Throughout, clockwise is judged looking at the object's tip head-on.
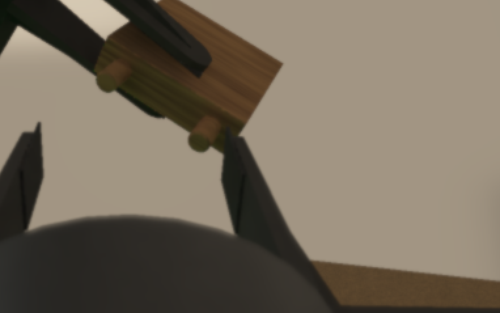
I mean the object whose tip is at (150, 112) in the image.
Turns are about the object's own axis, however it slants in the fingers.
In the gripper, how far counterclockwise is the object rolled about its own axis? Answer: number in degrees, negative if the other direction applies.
+10.5
